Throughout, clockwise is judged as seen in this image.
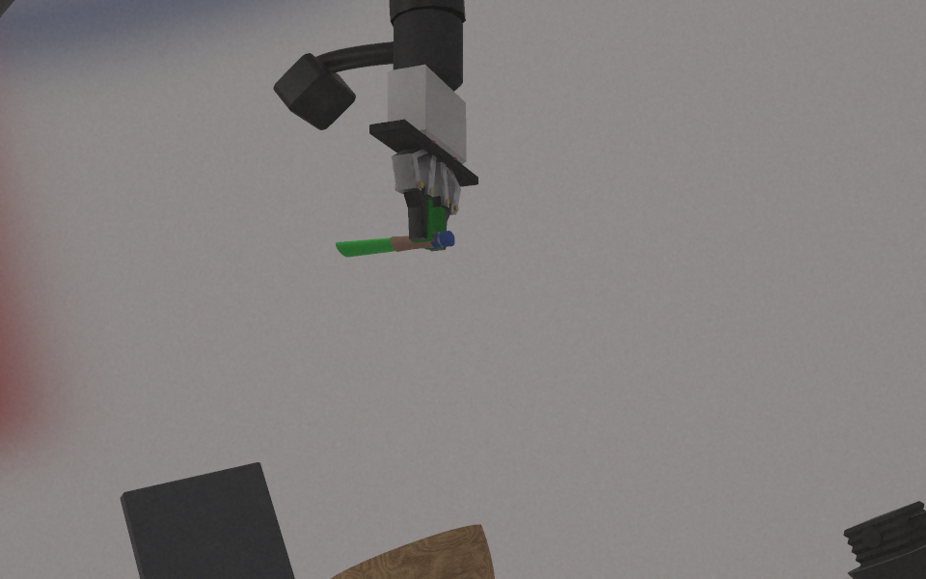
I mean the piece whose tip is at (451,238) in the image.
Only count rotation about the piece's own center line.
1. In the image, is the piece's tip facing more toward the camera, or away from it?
toward

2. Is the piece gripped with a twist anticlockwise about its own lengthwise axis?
no
